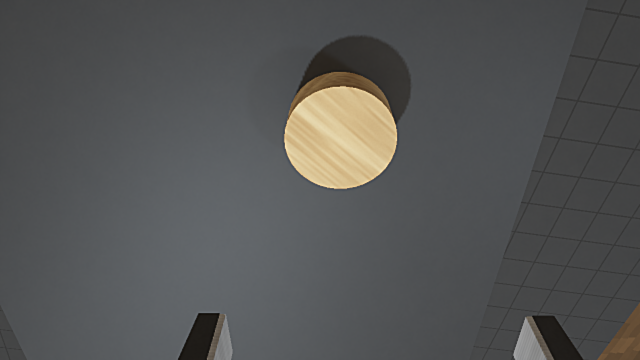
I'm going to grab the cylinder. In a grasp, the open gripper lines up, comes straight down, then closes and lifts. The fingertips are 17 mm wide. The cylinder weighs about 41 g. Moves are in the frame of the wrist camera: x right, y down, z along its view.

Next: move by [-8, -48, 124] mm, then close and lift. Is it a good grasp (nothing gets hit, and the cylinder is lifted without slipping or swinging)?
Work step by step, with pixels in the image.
Open fingertips: [260, 177] and [407, 177]
Their height above the table: 13 mm
Way in: clear.
The fingers overlap it by 11 mm from their tips.
They meet a corner or a slope.
That's too steep for friction to hold.
Answer: No.

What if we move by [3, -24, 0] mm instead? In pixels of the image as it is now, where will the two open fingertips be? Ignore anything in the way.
[240, 251] and [529, 252]

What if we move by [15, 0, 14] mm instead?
[284, 318] and [546, 320]

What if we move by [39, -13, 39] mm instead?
[351, 264] and [573, 265]

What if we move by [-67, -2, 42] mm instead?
[84, 290] and [299, 292]
